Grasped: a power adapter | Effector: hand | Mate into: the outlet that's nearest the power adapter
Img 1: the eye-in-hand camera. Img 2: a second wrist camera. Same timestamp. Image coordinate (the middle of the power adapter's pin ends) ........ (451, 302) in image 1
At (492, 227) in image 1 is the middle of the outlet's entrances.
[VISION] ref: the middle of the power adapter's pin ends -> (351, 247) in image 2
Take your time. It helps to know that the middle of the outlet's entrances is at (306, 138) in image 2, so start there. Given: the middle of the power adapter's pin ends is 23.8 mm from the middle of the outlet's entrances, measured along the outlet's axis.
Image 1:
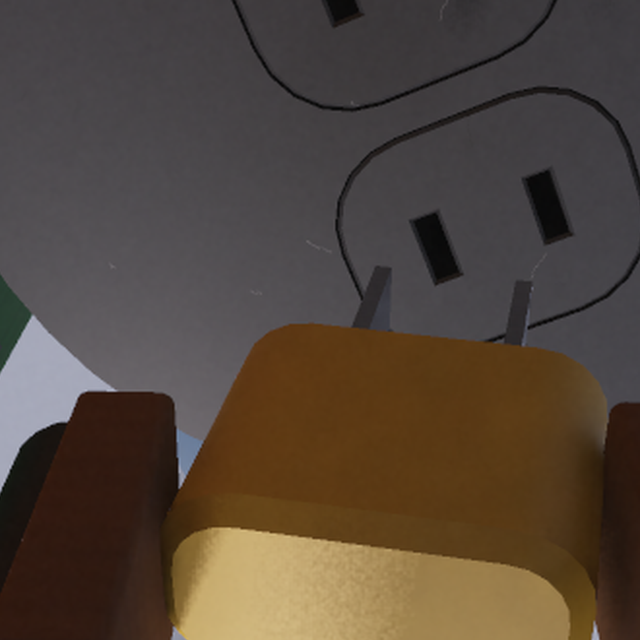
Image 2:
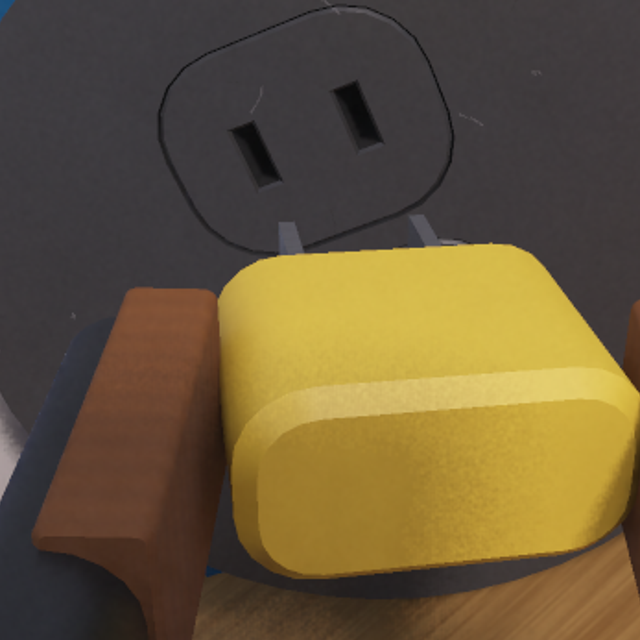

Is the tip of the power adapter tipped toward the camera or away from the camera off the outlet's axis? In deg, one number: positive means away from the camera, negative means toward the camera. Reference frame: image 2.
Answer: 5.6
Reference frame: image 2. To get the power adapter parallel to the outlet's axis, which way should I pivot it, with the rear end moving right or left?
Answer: left
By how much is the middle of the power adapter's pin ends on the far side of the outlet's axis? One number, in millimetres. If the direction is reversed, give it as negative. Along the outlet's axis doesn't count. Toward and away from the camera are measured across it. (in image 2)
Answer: 1
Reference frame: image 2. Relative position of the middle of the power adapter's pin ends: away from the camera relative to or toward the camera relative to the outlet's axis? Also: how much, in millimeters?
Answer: away, 1 mm
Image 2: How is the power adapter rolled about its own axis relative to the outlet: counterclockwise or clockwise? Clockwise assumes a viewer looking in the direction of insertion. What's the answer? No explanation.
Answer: clockwise
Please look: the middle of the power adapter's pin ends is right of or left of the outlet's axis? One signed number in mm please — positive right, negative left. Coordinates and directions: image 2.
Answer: 6
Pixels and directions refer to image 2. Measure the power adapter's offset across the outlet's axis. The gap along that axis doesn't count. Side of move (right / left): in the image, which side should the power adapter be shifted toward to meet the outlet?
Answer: Left
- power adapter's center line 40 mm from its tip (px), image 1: (374, 588)
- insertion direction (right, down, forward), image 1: [0.01, -0.53, 0.85]
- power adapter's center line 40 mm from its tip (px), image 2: (440, 463)
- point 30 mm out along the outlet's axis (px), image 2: (285, 258)
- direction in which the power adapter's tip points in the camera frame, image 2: [-0.18, -0.45, 0.87]
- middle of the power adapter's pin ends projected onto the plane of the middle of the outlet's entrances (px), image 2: (357, 154)
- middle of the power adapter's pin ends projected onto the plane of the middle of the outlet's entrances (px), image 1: (438, 210)
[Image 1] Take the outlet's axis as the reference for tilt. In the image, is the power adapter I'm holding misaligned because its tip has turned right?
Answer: Yes
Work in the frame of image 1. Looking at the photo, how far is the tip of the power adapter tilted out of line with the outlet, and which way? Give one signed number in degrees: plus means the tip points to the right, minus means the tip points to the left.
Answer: 11.4°
